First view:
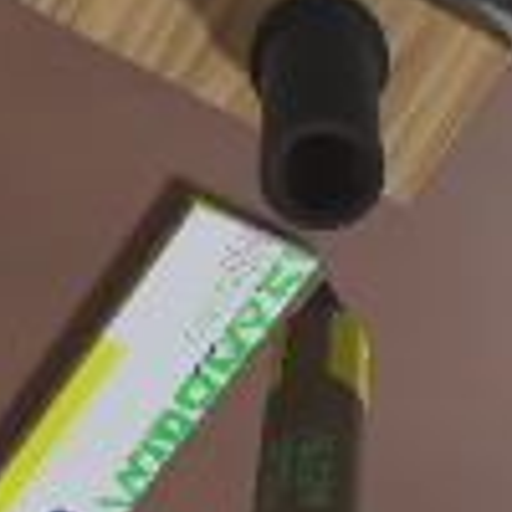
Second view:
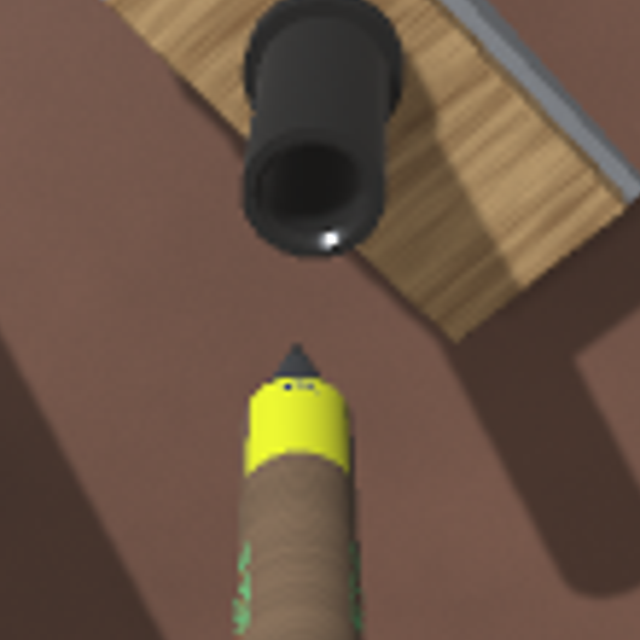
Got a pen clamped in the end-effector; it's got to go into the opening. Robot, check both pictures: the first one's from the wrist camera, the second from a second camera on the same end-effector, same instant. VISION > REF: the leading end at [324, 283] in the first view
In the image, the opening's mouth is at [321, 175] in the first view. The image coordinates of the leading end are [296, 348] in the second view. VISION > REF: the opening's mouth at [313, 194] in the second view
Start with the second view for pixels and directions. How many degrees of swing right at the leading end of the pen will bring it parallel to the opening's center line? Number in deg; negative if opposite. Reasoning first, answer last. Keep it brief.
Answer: Leading end at [296, 348]
30 mm back along its center line: [298, 538]
If it were straight, that would be at [280, 533]
The difference has a component of 18.7 px right
At about 12.42 px/mm, that's 18.7 / 12.42 = 1.5 mm
Its back end leans asin(1.5 / 30) = 3° that way, so its leading end points left
So: +3

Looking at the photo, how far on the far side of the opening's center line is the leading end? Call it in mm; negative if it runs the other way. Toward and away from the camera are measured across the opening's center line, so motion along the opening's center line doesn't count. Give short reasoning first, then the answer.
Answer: The second view: leading end at [296, 348], opening at [313, 194]
The first view: leading end at [324, 283], opening at [321, 175]
Let g be the gap along the axis, d the offset away from the second view's camera, and s the offset to the right in the second view
s ≈ -0.4 mm
In the second view it looks 14.5 mm out along the axis: 0.43 g + 0.9 d = 14.5
In the first view it looks 11.6 mm out along the axis: 0.46 g - 0.88 d + 0.15 s = 11.6
Solving: g = 29.3 mm, d = 2.1 mm
So: +2.1

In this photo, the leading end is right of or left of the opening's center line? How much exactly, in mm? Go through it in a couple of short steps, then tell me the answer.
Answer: Leading end at [296, 348], opening at [313, 194]
Gap along the axis ≈ 29.4 mm
Pushed straight in, it lands at [308, 211]
Its miss has a component of 3.6 px left
Scale that way ≈ 9.43 px/mm
Offset = 3.6 / 9.43 = 0.4 mm
So: left, 0.4 mm
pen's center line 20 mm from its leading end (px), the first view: [317, 388]
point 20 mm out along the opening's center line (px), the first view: [324, 256]
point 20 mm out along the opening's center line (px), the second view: [306, 282]
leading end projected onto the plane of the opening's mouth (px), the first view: [321, 160]

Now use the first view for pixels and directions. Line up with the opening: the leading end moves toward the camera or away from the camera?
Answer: away

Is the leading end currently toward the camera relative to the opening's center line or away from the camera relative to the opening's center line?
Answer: toward
